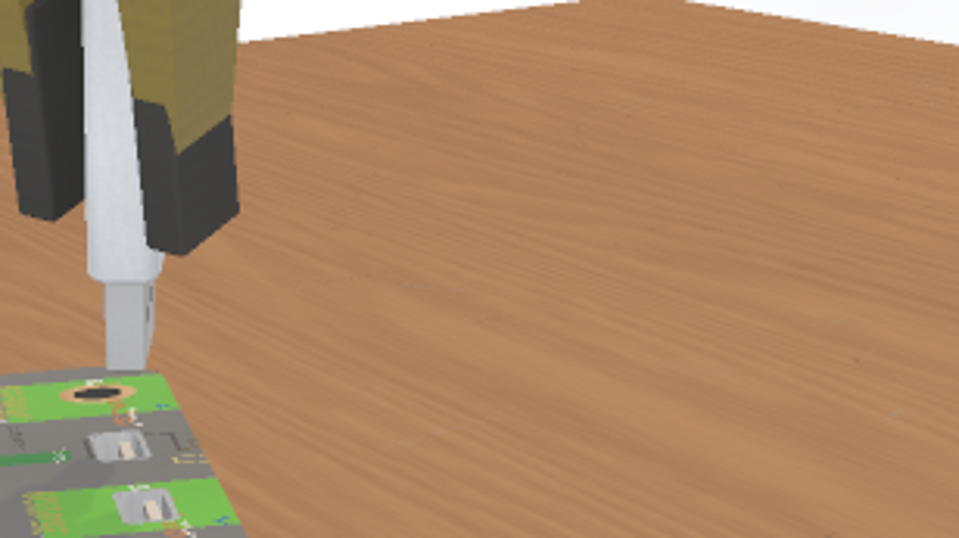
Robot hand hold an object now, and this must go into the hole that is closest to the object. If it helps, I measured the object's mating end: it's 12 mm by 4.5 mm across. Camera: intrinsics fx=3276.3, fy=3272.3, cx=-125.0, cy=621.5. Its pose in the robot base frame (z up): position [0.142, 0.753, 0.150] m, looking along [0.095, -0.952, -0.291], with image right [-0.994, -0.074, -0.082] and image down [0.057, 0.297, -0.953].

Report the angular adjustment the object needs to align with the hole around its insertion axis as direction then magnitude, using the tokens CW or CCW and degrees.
CCW 12.2
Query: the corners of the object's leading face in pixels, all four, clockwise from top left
(116, 328), (154, 329), (144, 372), (105, 371)
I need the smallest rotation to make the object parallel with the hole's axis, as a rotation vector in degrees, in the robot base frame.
[12, 3, 0]
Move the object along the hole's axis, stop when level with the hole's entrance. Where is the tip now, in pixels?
(135, 444)
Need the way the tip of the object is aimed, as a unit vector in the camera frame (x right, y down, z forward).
[0.05, 0.87, 0.49]
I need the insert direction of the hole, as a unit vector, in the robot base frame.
[0.00, 0.00, -1.00]
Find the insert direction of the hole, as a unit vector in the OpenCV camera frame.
[0.08, 0.95, 0.29]
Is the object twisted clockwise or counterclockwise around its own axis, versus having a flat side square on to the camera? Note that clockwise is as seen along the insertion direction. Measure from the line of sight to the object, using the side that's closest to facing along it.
clockwise
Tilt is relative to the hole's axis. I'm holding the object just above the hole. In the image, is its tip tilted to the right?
No
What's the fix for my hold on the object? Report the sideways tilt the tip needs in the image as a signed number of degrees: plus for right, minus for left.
2.6°
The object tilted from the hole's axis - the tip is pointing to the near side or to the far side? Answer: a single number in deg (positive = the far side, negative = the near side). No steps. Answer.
12.5
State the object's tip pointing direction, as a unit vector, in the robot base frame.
[0.05, -0.22, -0.98]
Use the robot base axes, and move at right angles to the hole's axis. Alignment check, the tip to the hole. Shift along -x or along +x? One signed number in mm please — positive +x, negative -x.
2
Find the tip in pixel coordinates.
(130, 350)
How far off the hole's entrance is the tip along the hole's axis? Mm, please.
11 mm
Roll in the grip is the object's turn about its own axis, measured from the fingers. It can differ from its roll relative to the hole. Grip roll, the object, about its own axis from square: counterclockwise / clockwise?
counterclockwise
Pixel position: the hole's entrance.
(119, 446)
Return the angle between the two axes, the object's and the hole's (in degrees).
12.8
